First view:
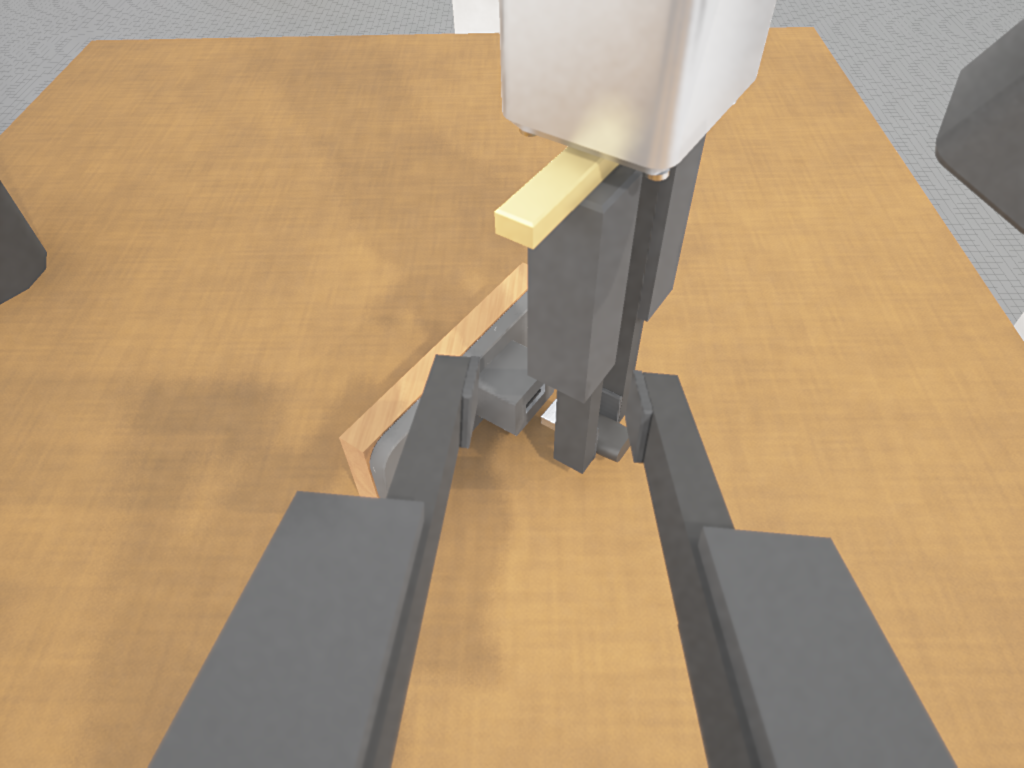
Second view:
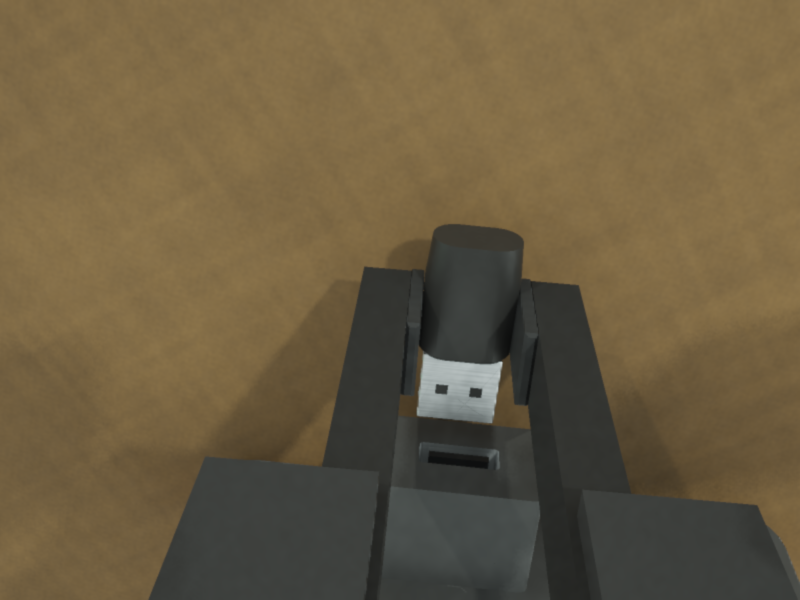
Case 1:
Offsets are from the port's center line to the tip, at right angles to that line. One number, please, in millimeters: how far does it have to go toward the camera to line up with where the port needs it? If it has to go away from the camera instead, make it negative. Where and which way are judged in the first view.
+4.0 mm
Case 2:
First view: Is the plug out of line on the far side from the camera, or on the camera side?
On the far side from the camera, 4.0 mm.
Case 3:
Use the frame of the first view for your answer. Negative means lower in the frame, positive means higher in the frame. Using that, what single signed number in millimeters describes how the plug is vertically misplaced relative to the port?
-1.1 mm
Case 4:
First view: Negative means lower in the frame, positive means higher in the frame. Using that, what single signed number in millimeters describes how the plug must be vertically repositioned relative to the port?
+1.1 mm
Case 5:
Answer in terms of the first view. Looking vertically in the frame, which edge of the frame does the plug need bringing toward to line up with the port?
The top edge
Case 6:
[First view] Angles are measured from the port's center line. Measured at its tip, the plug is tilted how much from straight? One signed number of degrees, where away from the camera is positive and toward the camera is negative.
+2°
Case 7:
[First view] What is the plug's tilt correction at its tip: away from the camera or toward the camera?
The tip needs 2° toward the camera.
